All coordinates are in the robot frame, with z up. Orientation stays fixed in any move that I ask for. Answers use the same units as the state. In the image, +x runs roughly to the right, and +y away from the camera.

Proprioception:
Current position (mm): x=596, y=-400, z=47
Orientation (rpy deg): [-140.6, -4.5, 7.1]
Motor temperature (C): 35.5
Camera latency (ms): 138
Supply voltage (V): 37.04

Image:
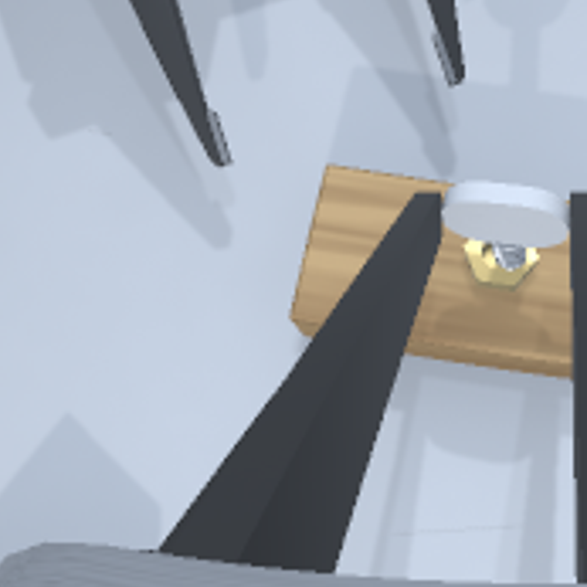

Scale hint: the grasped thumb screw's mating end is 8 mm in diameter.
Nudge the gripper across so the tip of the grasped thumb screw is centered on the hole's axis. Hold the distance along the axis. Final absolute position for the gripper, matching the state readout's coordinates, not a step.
x=594, y=-399, z=47
